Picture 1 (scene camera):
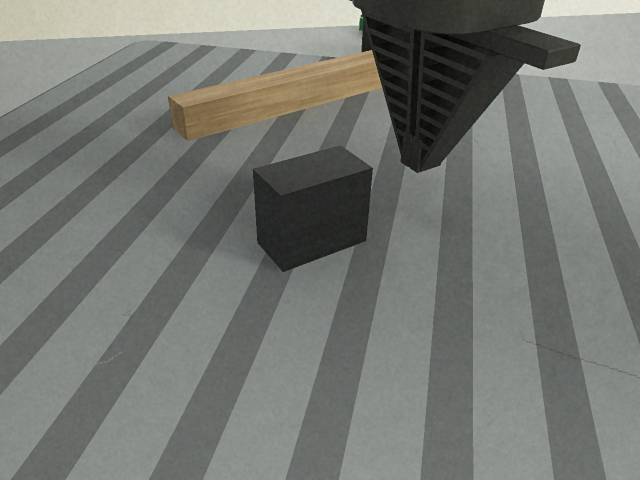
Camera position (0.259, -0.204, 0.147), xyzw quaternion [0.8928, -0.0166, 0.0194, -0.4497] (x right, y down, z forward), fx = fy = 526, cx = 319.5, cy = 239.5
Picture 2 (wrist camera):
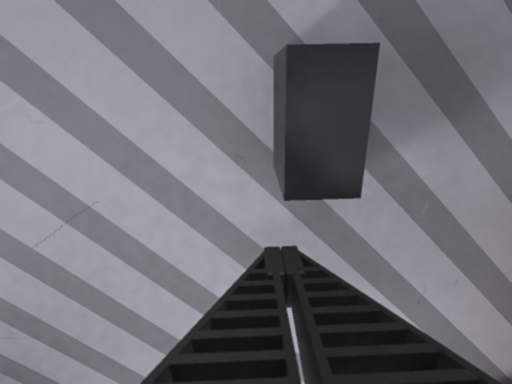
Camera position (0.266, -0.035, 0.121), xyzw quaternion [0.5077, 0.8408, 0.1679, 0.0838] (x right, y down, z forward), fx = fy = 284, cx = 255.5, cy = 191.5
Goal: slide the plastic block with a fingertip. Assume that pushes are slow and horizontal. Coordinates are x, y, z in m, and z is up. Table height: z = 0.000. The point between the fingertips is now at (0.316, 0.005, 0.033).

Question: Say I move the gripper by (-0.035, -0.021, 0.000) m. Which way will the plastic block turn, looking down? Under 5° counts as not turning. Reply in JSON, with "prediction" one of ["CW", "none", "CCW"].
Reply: {"prediction": "CW"}

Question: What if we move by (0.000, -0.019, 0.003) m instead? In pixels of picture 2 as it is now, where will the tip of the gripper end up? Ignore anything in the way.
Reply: (233, 247)
